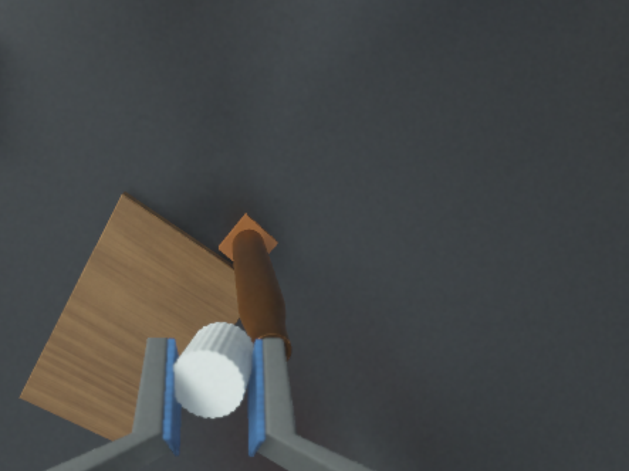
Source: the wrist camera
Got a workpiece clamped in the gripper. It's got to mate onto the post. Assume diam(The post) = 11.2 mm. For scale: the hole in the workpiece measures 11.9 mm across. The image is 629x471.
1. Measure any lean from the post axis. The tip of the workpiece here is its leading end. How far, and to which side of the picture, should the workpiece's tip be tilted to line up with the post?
10.5° to the left
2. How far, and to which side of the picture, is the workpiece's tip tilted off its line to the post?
10.5° to the right
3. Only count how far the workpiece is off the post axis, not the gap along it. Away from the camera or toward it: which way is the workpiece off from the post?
toward
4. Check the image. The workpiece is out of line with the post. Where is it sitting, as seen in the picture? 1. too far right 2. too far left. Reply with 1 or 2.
2
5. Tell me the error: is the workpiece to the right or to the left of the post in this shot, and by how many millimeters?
To the left, 12.7 millimeters
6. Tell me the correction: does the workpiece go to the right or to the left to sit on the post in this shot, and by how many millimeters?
To the right, 12.7 millimeters
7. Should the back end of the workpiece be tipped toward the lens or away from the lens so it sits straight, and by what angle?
Away from the lens, 8.6°
